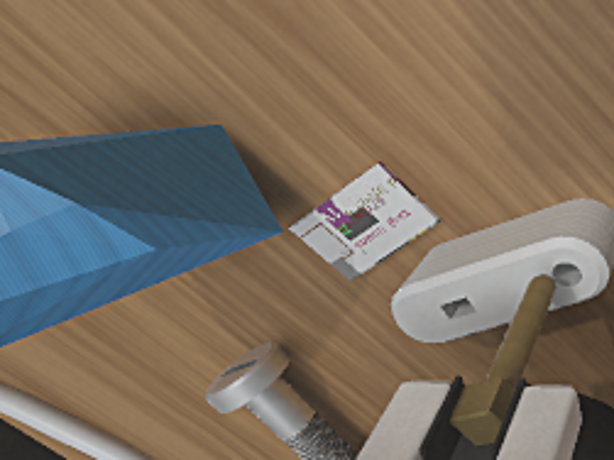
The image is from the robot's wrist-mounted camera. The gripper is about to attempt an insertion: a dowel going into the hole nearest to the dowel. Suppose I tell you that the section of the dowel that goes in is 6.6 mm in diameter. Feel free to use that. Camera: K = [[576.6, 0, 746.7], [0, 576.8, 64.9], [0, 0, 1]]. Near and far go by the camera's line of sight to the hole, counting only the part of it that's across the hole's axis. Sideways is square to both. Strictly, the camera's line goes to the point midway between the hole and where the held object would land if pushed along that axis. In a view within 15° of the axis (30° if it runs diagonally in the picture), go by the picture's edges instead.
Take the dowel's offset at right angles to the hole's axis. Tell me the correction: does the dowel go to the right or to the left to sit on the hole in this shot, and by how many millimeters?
To the right, 4.3 millimeters

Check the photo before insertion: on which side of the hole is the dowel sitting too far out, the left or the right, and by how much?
The left, 4.3 mm

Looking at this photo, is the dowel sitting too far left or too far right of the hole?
It's sitting too far left.

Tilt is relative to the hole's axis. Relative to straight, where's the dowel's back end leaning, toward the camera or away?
It's leaning away from the camera.

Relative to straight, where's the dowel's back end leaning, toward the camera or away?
It's leaning away from the camera.

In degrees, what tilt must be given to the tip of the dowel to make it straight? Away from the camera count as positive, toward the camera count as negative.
+7°

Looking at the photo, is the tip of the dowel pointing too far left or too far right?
It's pointing too far left.

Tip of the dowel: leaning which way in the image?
Left

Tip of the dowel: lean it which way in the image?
Right
